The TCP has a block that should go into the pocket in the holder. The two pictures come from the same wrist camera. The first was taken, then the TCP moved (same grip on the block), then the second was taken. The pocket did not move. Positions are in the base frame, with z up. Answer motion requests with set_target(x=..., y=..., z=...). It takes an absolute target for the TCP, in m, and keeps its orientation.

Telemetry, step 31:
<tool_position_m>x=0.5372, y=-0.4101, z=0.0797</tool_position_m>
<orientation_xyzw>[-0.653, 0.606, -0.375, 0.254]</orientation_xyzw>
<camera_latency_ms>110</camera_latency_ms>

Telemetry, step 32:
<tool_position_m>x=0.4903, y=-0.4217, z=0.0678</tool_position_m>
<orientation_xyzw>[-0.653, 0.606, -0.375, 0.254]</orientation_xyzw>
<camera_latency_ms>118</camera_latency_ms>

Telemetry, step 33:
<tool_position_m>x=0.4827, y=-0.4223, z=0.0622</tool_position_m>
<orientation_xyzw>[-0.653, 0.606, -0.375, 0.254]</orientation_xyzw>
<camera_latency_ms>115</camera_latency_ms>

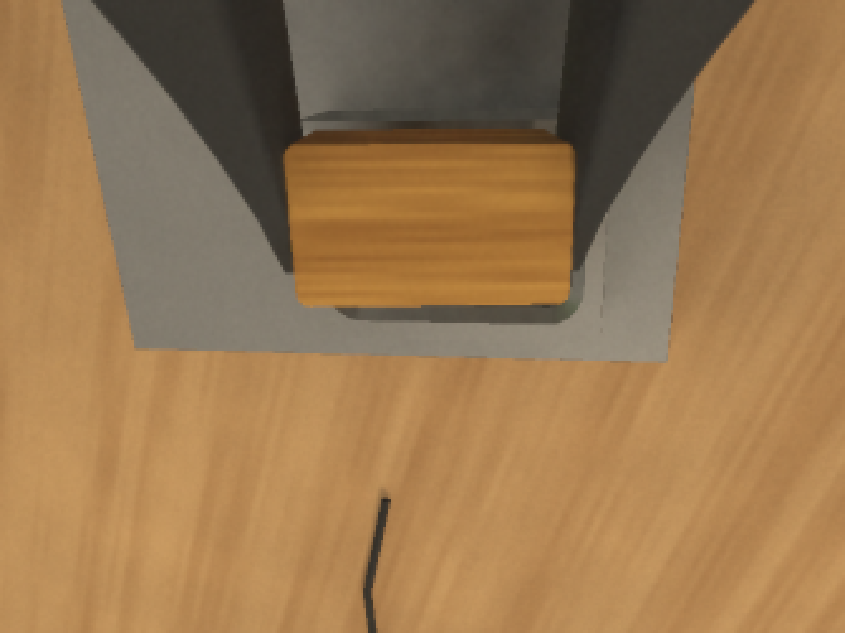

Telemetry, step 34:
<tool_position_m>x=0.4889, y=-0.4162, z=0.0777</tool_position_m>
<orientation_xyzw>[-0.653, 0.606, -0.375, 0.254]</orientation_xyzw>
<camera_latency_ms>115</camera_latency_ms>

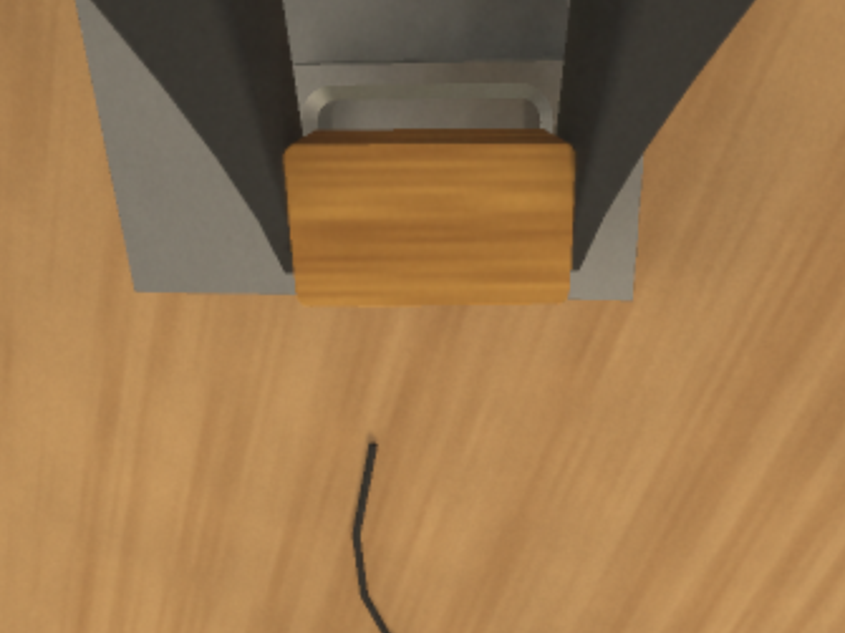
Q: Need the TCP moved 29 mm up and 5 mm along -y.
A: set_target(x=0.4889, y=-0.4212, z=0.1067)
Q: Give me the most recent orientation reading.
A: [-0.653, 0.606, -0.375, 0.254]
